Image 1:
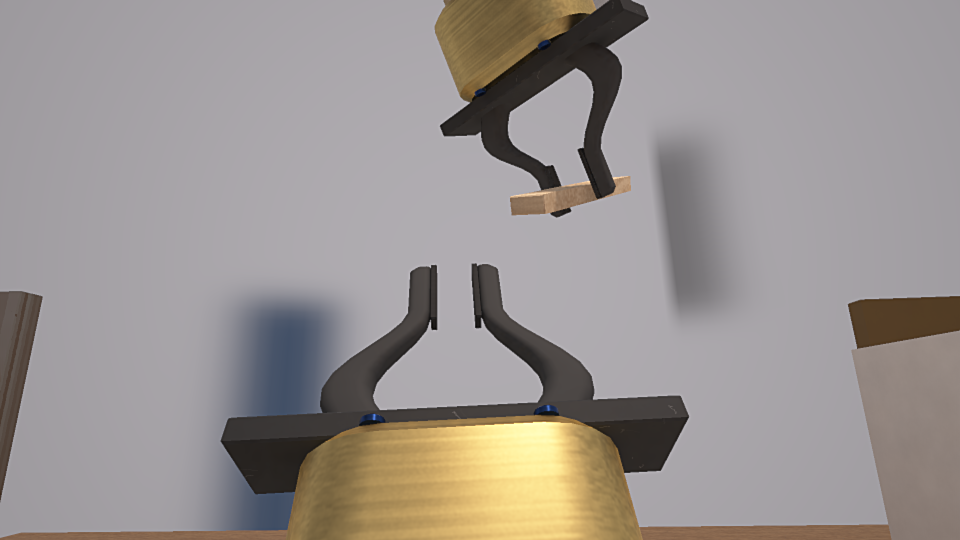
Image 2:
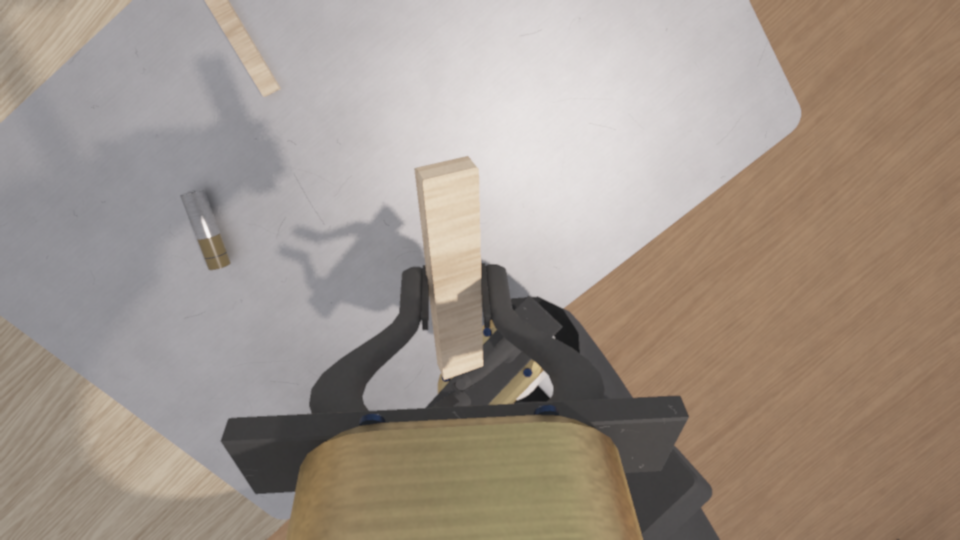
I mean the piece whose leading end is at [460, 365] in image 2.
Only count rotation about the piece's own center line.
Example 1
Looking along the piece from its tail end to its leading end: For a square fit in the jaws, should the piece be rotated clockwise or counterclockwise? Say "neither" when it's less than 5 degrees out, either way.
clockwise
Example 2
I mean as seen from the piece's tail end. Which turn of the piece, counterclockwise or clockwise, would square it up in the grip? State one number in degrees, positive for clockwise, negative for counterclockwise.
19.2
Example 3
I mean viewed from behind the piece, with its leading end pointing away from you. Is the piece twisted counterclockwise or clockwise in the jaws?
counterclockwise
